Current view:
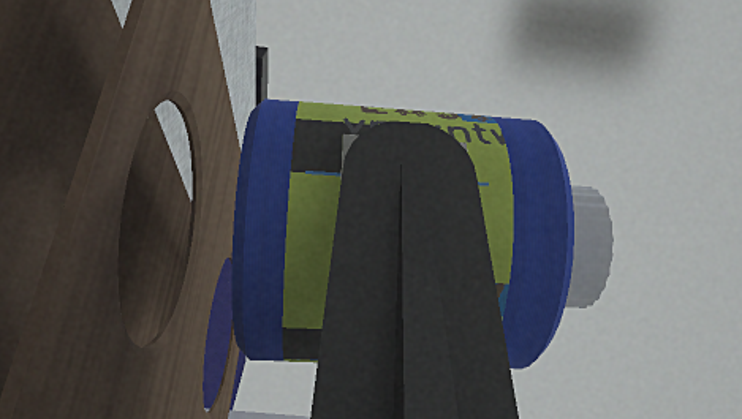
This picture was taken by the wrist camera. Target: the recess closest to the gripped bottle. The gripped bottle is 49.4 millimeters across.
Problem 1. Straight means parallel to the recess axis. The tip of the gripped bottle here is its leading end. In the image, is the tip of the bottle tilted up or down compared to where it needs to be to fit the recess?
down

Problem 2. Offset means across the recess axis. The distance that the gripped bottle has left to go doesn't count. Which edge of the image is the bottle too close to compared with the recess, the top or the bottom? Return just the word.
top

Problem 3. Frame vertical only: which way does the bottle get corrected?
Toward the bottom

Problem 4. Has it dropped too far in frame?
No

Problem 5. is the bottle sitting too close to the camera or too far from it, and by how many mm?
too close to the camera, 13 mm

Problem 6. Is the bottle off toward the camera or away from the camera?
toward the camera

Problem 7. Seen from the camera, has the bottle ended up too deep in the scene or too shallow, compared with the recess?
Too shallow

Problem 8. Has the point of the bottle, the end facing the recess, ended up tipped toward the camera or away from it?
Toward the camera
